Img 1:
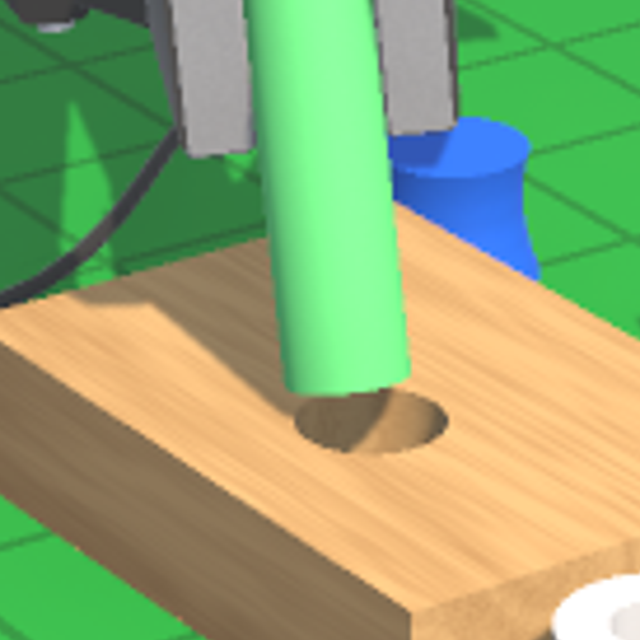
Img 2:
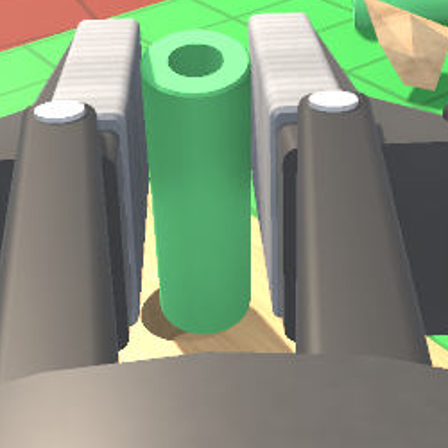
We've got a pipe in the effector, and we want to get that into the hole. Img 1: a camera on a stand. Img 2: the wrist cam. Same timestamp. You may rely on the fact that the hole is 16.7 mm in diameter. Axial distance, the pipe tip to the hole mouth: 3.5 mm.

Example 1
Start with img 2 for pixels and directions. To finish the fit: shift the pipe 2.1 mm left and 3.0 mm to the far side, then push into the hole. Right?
Not yet. Swing the pipe's top 4 deg left and 14 deg to the far side, pivoting on its bottom. Then make that move, and push it straight in.
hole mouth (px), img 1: (371, 420)
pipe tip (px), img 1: (347, 380)
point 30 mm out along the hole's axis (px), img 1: (371, 164)
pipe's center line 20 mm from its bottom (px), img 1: (328, 198)
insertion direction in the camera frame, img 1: [-0.04, 0.90, 0.43]
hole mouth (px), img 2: (193, 307)
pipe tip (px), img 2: (205, 298)
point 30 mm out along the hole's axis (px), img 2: (166, 139)
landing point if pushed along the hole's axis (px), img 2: (208, 316)
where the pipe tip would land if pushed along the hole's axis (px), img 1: (348, 409)
